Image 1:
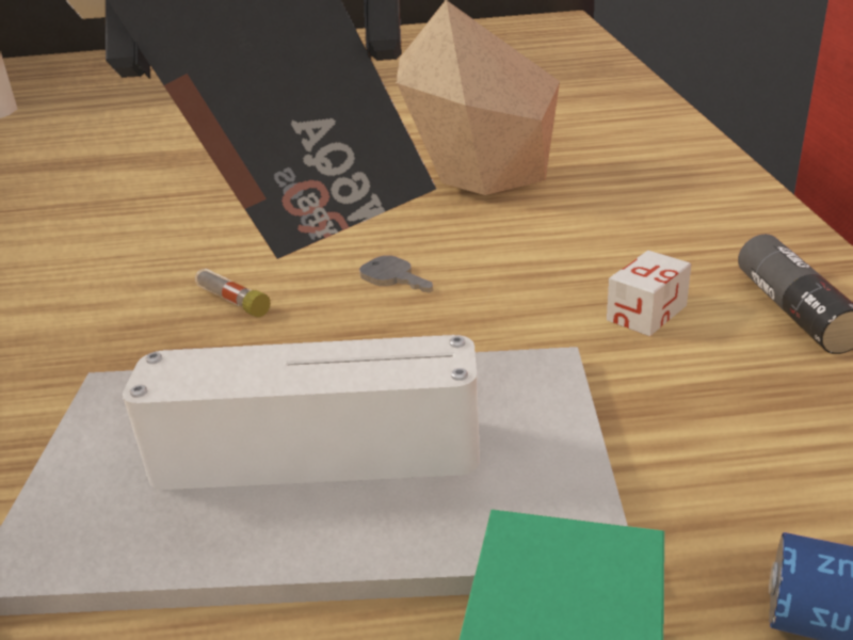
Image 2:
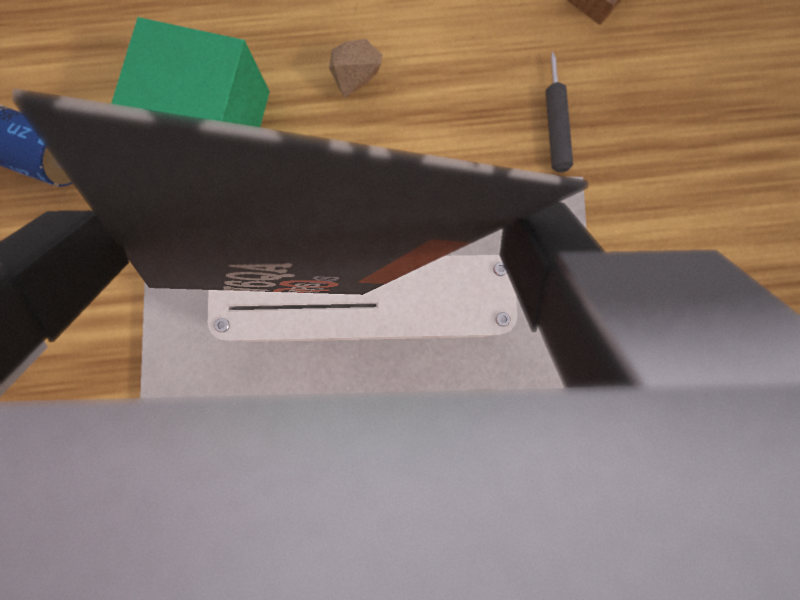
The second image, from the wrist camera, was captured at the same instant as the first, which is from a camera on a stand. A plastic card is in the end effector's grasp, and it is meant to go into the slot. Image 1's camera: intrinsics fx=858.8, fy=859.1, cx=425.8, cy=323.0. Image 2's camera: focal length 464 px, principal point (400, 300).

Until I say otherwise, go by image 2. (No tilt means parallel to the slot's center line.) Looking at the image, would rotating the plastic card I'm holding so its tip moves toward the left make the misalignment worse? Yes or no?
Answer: Yes
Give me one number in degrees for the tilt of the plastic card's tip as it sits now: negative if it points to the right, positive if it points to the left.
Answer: +22°
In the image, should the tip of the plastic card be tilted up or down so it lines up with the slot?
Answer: up
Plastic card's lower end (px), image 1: (355, 224)
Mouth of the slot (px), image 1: (370, 358)
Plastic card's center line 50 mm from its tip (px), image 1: (268, 75)
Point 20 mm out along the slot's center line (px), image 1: (364, 306)
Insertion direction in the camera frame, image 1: [0.06, 0.85, 0.53]
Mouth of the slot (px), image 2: (302, 306)
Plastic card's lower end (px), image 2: (264, 290)
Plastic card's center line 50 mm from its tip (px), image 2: (299, 243)
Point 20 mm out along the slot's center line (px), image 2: (289, 301)
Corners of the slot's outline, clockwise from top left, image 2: (230, 306), (374, 303), (374, 307), (230, 310)
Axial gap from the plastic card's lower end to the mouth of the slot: 48.5 mm
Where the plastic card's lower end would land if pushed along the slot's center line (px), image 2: (301, 306)
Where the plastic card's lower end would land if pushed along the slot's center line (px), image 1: (370, 358)
